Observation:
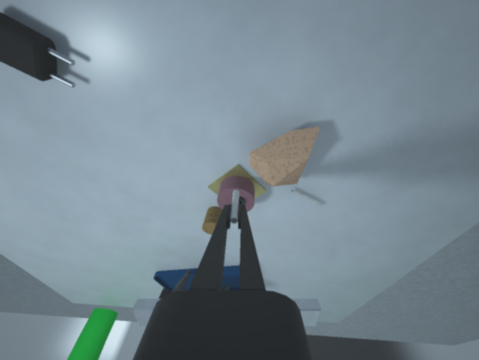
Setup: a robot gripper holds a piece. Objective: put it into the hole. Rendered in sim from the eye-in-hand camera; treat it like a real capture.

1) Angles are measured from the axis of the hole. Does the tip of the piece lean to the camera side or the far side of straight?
It leans to the far side, by 15°.

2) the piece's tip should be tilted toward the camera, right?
yes

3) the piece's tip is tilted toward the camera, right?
no

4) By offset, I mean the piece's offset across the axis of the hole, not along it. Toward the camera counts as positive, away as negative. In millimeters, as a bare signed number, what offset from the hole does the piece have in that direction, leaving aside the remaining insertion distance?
25.9

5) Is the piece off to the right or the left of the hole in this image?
The left

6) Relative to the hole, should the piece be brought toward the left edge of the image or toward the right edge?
It should be brought toward the right edge.
